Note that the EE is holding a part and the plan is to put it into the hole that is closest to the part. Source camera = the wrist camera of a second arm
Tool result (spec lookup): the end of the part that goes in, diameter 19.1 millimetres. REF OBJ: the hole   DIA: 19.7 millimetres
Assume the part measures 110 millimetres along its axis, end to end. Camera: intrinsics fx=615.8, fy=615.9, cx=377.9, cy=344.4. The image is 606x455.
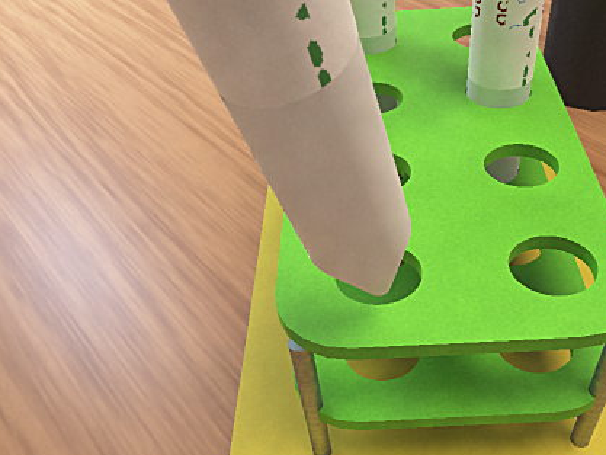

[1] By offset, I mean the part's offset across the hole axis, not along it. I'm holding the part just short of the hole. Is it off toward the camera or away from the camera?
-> It's off toward the camera.

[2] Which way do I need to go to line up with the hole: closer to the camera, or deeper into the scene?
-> Deeper into the scene.

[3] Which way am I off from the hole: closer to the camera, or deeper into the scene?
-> Closer to the camera.

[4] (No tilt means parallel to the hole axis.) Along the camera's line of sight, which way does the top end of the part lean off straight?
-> Toward the camera

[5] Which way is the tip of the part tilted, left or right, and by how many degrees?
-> Right, 11 degrees

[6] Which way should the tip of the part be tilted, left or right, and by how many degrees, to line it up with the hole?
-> Left, 11 degrees
